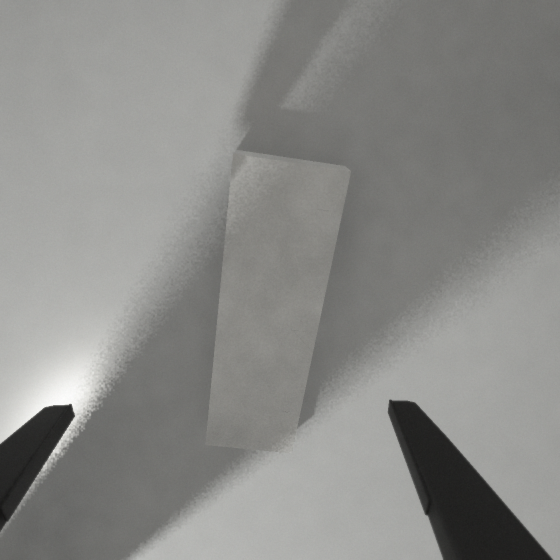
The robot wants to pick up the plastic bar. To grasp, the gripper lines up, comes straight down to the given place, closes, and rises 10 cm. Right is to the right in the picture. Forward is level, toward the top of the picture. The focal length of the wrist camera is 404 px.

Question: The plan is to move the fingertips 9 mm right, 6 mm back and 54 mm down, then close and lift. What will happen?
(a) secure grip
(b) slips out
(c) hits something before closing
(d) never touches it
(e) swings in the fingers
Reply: a

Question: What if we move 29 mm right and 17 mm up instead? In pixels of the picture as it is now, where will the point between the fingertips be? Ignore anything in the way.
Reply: [339, 451]

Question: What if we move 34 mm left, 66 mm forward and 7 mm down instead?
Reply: [79, 172]

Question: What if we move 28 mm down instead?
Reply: [239, 353]

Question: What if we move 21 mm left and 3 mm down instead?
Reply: [163, 401]

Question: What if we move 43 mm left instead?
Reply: [82, 408]

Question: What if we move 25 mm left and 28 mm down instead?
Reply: [168, 353]
